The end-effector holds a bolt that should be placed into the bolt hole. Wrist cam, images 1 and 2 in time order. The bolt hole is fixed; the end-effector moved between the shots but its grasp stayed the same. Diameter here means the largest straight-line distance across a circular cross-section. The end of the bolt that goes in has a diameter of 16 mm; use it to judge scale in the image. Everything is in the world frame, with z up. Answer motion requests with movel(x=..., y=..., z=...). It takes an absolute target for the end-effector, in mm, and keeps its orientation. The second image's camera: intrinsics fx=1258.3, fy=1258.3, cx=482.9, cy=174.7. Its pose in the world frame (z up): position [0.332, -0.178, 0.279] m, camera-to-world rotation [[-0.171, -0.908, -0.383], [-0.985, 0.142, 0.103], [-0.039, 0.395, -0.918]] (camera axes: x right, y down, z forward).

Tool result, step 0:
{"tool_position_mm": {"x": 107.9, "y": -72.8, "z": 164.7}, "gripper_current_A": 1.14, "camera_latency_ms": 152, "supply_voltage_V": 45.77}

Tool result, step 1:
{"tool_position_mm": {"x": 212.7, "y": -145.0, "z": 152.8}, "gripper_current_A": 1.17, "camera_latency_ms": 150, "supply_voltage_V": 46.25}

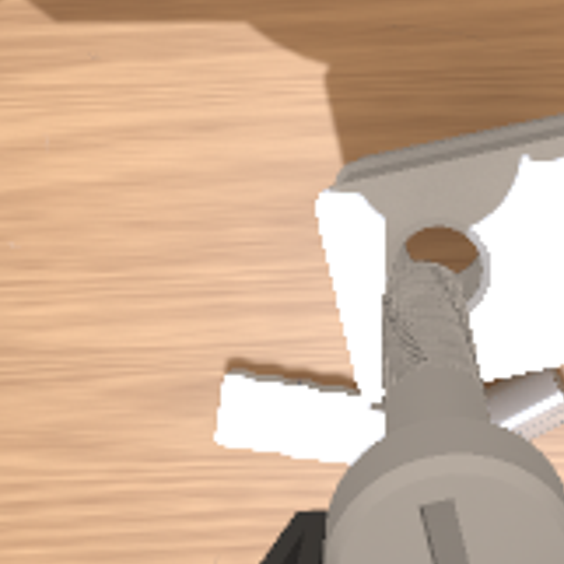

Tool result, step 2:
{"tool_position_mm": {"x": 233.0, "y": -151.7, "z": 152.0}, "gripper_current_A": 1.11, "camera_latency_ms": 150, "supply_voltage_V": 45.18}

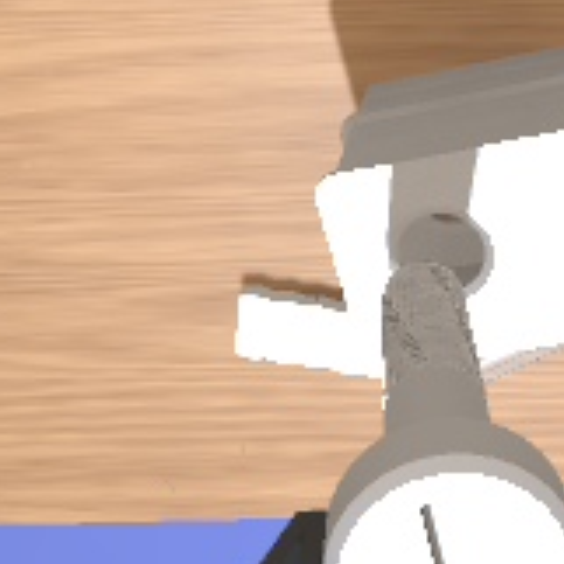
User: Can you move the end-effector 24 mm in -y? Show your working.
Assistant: Now at {"x": 233.0, "y": -151.7, "z": 152.0}
Move by {"x": 0.0, "y": -24.0, "z": 0.0}
x: 233.0 + 0.0 = 233.0
y: -151.7 - 24.0 = -175.7
z: 152.0 + 0.0 = 152.0
Final answer: movel(x=233.0, y=-175.7, z=152.0)

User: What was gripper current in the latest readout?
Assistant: 1.11 A

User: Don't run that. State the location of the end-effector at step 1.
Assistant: {"x": 212.7, "y": -145.0, "z": 152.8}
